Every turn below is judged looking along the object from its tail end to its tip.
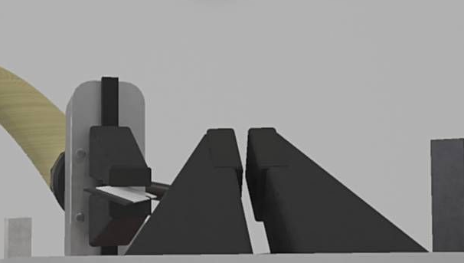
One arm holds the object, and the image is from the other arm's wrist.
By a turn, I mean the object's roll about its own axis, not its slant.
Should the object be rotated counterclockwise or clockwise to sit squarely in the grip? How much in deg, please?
Clockwise, 18 degrees
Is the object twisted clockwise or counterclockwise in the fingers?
Counterclockwise
